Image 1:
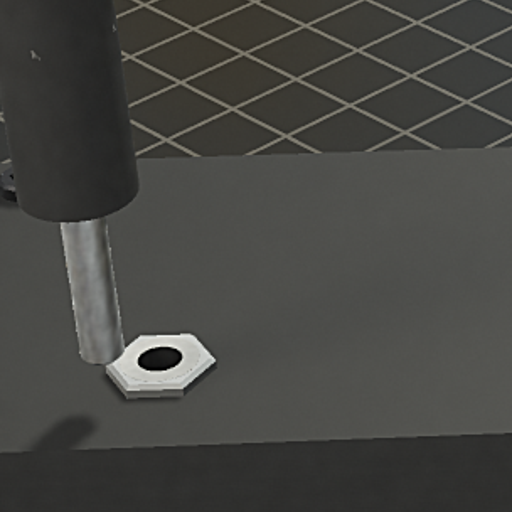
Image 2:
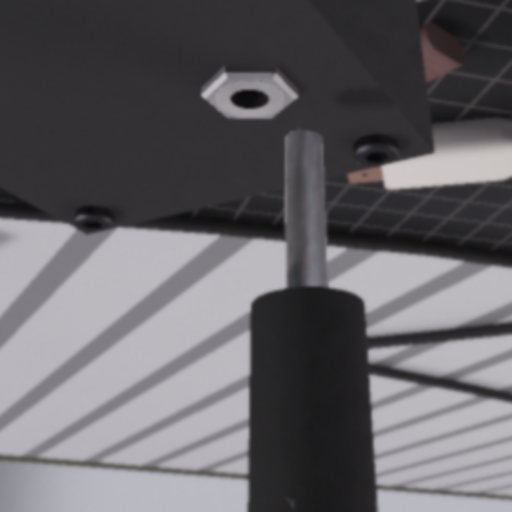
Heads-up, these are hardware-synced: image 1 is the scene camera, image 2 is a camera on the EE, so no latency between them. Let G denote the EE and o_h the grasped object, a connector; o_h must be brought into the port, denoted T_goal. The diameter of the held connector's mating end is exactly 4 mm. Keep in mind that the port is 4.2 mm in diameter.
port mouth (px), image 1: (160, 359)
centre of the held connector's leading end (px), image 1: (103, 357)
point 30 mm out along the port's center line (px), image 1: (121, 82)
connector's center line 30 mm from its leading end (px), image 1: (60, 74)
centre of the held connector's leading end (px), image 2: (303, 134)
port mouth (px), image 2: (249, 99)
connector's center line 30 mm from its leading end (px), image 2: (311, 447)
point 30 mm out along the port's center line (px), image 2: (244, 402)
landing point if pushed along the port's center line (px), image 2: (302, 107)
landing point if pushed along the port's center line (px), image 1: (107, 385)
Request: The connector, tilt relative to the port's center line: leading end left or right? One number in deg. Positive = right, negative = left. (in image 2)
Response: 0.0
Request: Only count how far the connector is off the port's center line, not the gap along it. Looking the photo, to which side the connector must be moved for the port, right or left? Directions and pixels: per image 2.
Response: Left
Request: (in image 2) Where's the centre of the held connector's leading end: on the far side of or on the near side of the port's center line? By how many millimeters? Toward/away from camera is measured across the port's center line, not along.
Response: far side, 1.9 mm
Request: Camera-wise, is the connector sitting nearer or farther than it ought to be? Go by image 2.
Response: farther
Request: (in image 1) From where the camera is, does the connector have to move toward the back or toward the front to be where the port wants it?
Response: back
